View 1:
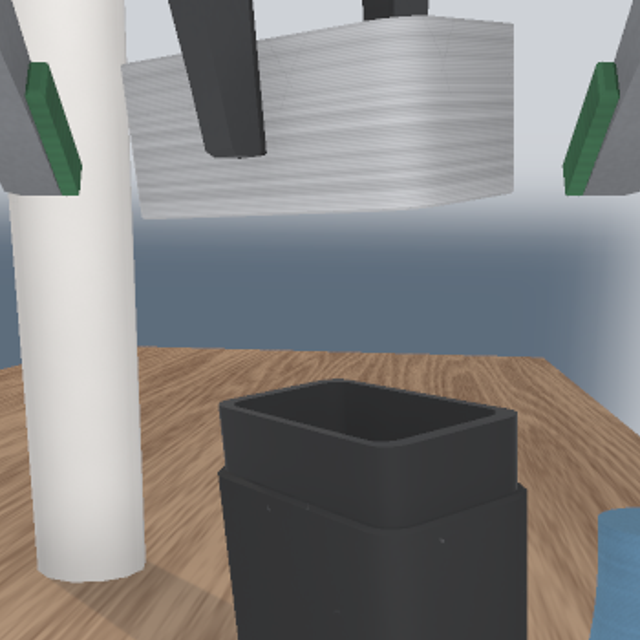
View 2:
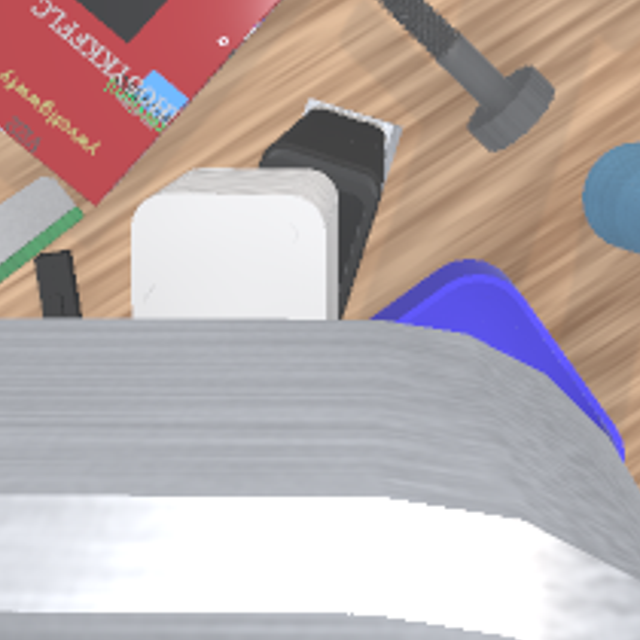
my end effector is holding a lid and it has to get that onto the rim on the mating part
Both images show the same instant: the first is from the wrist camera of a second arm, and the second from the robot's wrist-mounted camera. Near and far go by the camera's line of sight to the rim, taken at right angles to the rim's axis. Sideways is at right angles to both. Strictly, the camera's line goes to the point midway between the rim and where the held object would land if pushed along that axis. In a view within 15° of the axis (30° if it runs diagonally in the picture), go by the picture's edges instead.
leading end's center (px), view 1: (320, 206)
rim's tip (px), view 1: (356, 407)
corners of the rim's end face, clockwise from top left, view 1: (209, 403), (334, 377), (529, 412), (386, 450)
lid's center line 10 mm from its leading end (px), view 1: (315, 125)
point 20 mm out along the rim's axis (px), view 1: (347, 265)
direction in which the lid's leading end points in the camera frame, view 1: [0.08, 0.92, 0.39]
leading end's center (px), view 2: (255, 312)
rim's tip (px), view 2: (287, 276)
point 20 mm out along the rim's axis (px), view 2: (272, 311)
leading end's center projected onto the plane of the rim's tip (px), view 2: (280, 263)
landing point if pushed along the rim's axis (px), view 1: (335, 408)
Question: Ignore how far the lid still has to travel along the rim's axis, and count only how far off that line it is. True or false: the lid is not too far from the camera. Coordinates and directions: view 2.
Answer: True
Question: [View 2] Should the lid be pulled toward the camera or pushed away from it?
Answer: pushed
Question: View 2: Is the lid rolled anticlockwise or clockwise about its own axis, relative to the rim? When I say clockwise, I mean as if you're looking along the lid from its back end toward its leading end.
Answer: anticlockwise
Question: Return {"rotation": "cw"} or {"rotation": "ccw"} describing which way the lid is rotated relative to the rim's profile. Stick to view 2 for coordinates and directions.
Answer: {"rotation": "ccw"}
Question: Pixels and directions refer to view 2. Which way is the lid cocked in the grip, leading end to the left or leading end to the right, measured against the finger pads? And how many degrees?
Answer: Can't tell exactly from this view: probably between 17° left and 32° right. A closer look or another angle would help.
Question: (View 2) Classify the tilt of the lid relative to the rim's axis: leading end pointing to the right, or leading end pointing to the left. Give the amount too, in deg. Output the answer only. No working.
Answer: 1° right
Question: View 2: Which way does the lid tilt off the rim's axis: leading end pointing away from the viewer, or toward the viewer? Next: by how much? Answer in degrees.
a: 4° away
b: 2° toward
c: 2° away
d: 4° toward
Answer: b
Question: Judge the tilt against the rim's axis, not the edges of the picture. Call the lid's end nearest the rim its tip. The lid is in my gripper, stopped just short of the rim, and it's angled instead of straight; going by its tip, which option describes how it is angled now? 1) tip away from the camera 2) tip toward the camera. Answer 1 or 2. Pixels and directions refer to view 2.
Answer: 2
